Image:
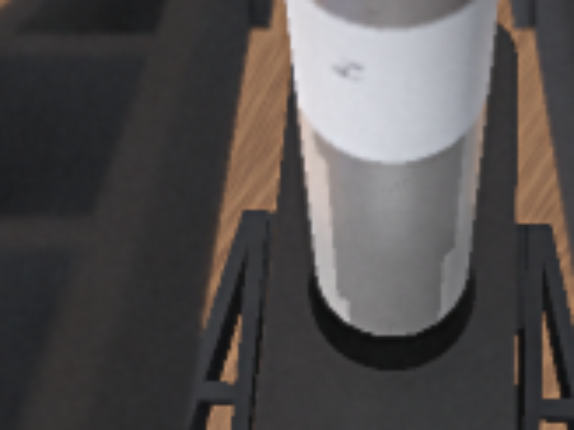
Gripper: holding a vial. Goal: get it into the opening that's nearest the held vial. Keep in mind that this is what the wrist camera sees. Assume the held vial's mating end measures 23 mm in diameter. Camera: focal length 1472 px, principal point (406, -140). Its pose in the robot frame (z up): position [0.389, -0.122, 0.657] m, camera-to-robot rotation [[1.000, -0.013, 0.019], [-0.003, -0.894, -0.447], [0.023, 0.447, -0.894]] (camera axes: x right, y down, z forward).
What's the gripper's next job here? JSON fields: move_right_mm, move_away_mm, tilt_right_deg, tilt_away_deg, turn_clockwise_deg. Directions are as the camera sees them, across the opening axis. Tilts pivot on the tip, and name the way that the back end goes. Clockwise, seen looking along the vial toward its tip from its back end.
{"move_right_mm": 0.0, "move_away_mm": 0.0, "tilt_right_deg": 0, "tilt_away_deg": 0, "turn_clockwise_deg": 0}
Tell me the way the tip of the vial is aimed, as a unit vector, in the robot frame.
[0.00, -0.89, -0.45]
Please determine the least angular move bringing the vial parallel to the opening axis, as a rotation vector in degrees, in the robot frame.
[0, 0, 0]
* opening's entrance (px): (392, 286)
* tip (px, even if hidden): (392, 263)
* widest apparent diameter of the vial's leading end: 136 px
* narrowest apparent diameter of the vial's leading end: 131 px
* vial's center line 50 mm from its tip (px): (392, 111)
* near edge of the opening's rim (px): (392, 371)
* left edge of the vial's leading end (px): (324, 263)
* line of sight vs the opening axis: 20°
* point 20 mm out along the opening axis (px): (392, 236)
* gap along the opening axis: 10 mm
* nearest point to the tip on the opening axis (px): (392, 263)
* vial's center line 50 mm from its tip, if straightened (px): (392, 111)
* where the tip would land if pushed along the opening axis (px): (392, 286)
